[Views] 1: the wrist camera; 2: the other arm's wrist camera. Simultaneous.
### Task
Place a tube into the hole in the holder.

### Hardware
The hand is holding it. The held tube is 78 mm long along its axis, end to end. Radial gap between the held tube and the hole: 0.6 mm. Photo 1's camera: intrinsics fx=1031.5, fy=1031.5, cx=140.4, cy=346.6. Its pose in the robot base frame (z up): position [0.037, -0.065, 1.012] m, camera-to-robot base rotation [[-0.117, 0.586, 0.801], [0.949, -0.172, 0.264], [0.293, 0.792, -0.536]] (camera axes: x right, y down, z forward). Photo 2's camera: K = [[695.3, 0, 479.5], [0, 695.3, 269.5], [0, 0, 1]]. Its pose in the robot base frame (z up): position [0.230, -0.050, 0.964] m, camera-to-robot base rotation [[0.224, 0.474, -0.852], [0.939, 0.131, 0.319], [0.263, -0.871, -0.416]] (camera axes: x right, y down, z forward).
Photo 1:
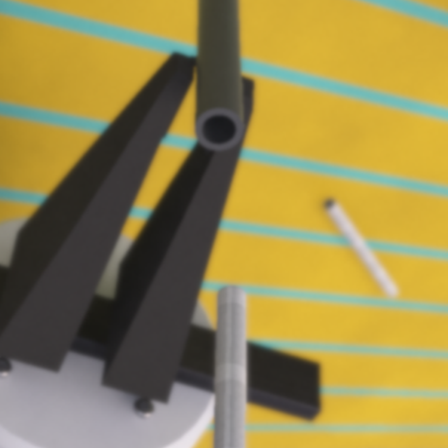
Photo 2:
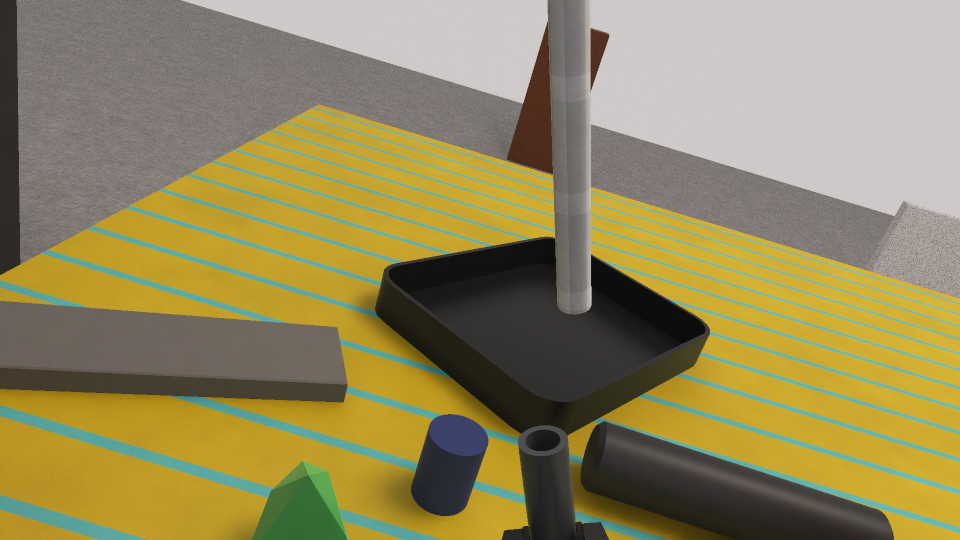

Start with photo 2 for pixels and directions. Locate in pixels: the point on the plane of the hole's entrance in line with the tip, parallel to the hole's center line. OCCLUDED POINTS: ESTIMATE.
(588, 475)
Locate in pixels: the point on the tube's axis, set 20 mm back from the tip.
(571, 164)
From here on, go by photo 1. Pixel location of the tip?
(231, 294)
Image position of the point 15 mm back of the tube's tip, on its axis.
(230, 375)
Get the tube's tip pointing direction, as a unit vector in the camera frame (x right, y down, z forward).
[0.06, -0.81, 0.59]
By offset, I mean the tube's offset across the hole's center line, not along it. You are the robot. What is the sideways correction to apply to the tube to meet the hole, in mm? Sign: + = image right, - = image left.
-1.7 mm
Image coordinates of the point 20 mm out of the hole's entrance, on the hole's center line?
(219, 204)
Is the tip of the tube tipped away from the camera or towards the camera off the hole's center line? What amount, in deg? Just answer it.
9° towards
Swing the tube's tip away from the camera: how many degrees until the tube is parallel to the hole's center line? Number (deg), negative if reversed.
9
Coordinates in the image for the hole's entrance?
(219, 129)
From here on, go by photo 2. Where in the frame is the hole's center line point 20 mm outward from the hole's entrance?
(530, 329)
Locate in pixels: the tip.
(574, 304)
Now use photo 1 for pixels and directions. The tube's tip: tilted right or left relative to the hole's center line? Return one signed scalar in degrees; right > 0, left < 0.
1
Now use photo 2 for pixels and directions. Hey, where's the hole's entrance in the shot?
(542, 440)
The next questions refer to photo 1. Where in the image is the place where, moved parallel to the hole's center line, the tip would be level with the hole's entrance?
(229, 184)
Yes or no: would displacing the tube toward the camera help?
Yes
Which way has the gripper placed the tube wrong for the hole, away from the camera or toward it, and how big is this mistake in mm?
Away from the camera, 11.1 mm.
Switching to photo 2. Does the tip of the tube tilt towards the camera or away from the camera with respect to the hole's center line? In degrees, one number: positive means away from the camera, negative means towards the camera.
9
